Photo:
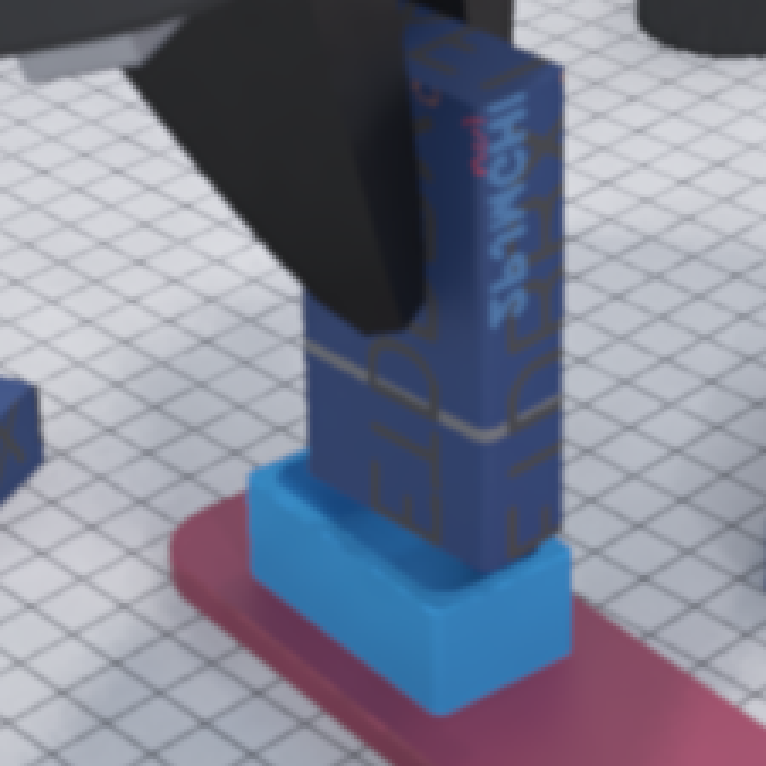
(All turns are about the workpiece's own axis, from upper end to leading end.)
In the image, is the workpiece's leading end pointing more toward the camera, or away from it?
away

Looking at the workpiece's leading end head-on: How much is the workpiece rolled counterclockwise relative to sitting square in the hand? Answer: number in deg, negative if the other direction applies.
26
